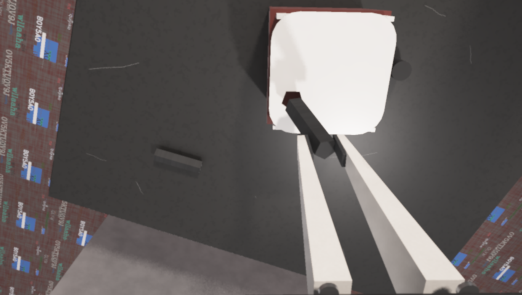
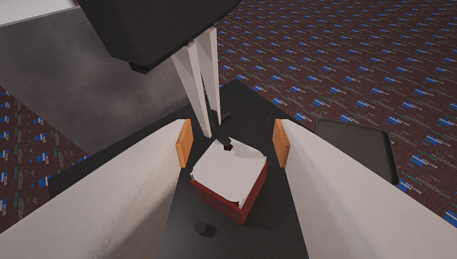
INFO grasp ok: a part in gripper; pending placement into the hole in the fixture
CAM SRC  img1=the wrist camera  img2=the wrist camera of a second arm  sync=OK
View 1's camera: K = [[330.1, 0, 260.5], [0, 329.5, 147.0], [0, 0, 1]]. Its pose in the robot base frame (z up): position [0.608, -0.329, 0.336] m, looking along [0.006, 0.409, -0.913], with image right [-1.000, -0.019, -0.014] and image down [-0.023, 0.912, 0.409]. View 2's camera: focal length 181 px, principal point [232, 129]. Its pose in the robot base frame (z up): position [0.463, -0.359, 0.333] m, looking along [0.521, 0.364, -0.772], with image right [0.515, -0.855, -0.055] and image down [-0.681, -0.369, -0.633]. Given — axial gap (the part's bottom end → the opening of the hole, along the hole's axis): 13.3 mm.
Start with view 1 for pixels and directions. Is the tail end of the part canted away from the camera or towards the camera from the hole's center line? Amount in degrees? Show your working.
If it were straight, the part would be seen about 18° from end-on
It's seen about 37° from end-on
Its tail end leans 37 - 18 = 19° away from the camera, so its tip points towards the camera
=> away, 19°
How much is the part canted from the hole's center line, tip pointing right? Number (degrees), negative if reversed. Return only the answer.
-13
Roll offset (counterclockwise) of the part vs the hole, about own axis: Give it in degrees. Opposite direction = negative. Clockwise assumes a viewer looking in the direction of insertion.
3
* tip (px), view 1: [294, 106]
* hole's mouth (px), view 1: [292, 100]
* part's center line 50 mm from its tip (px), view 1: [324, 147]
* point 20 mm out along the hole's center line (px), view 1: [294, 108]
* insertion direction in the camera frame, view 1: [0.01, -0.41, 0.91]
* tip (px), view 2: [227, 142]
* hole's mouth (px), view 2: [228, 146]
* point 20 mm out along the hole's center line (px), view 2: [227, 139]
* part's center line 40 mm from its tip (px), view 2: [214, 129]
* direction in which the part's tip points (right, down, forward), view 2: [0.39, 0.47, 0.79]
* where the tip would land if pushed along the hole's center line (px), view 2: [227, 147]
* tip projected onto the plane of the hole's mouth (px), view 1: [293, 100]
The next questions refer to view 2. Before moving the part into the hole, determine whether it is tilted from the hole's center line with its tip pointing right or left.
right
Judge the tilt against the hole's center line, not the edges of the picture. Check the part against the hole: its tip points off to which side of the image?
Right
